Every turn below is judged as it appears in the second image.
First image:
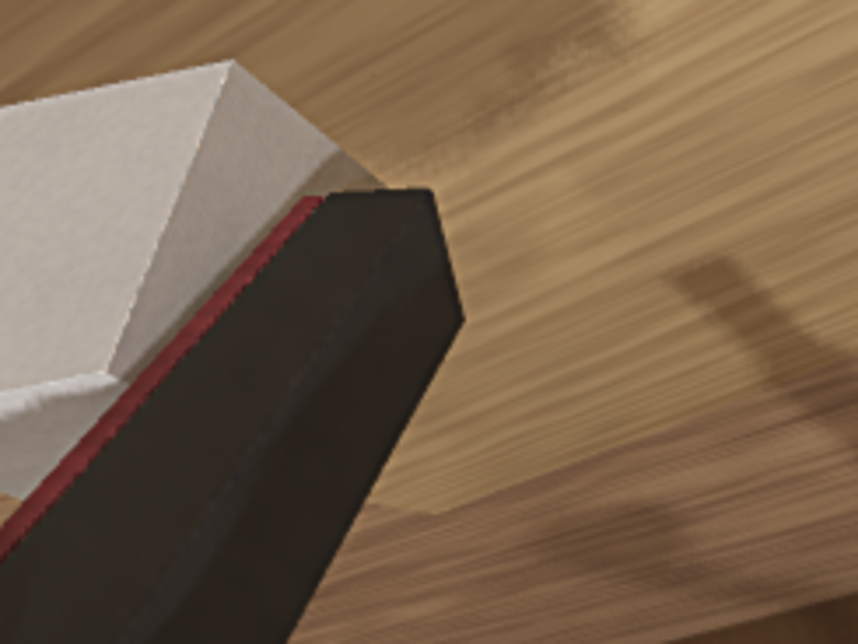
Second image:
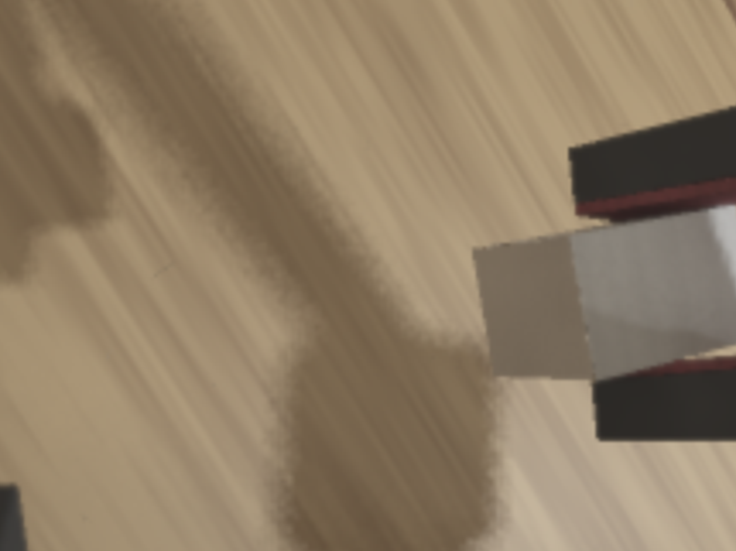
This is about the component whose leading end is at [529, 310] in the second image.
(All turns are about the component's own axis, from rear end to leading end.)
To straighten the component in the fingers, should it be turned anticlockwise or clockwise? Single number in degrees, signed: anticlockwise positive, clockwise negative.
4
